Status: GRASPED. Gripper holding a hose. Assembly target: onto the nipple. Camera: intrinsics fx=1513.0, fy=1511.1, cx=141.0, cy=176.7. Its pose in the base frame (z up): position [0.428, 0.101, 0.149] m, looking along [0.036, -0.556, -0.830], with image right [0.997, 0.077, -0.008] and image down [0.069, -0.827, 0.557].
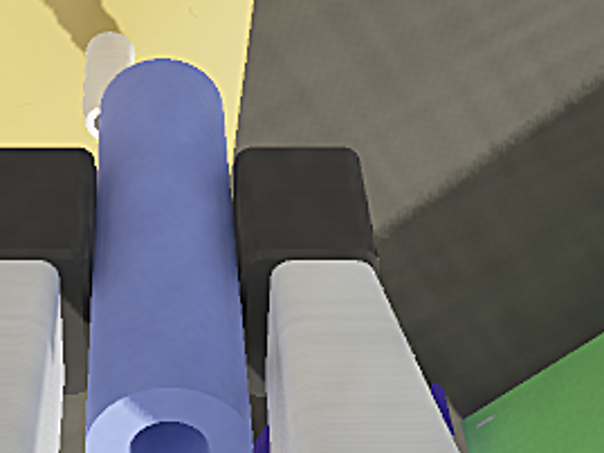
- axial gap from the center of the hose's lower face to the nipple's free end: 0.0022 m
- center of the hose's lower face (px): (161, 110)

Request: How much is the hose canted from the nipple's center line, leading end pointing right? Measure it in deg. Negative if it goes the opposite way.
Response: 0

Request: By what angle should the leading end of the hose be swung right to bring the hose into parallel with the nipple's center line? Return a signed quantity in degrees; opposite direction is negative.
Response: 0
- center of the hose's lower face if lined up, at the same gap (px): (106, 136)
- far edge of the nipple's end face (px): (106, 140)
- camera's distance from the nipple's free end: 13.3 cm

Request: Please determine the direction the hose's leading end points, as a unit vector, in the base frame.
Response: [-0.01, 0.00, -1.00]
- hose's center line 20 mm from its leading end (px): (164, 249)

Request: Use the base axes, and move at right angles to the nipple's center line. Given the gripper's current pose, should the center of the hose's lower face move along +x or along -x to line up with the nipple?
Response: -x

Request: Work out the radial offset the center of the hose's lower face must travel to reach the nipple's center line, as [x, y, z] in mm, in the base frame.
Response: [-4.6, -3.0, 0.0]
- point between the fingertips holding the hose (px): (164, 215)

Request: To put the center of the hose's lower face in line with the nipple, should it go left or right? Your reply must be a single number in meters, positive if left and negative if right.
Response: 0.0047

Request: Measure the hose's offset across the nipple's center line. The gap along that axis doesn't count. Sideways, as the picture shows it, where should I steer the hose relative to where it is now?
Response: Further left
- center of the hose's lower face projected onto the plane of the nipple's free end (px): (161, 97)

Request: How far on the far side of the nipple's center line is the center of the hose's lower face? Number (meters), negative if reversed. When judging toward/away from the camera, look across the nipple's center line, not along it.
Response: -0.0028

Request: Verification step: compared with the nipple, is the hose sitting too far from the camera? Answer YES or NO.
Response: NO

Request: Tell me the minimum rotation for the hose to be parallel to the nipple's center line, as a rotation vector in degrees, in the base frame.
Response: [0, 0, 0]
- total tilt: 0°
